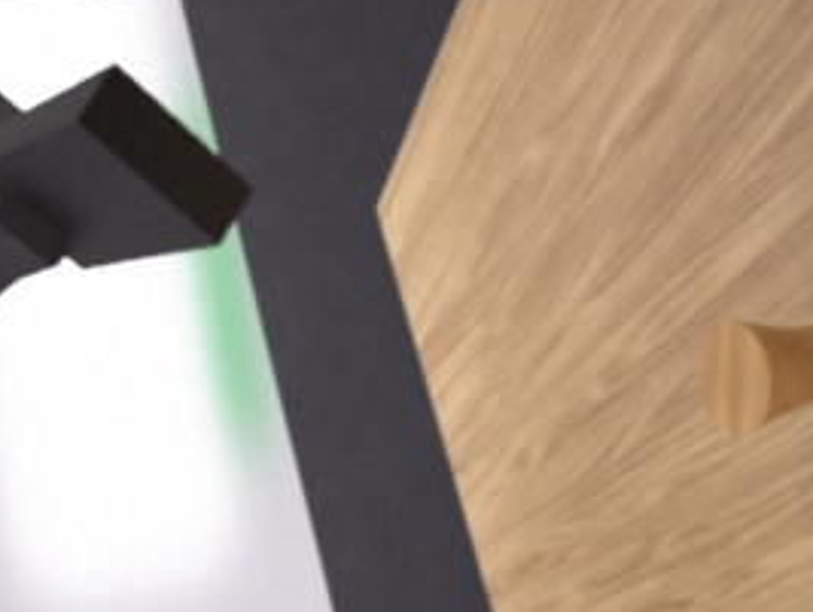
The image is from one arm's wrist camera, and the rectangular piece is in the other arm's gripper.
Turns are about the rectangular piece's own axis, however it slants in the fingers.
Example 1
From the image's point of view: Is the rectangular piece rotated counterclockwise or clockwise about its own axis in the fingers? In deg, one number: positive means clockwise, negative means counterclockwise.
0
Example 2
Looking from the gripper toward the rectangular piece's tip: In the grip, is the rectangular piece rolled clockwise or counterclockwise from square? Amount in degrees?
0°
